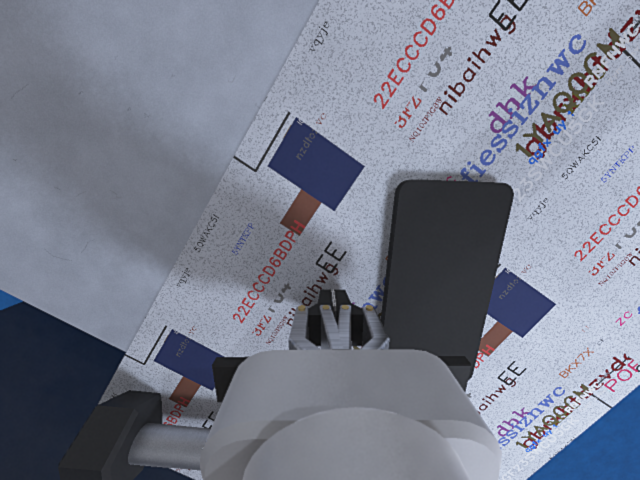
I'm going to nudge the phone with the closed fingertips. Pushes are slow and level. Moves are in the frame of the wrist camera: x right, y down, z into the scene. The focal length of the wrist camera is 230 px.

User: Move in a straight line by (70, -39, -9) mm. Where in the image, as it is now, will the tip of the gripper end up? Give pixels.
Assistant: (429, 253)

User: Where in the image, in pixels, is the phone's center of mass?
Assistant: (436, 289)

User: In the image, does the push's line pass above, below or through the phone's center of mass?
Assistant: Above it

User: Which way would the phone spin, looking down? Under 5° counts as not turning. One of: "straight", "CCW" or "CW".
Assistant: CW

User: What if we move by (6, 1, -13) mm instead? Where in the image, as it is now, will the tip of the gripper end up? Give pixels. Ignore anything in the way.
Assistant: (341, 309)

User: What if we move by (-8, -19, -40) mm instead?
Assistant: (322, 290)
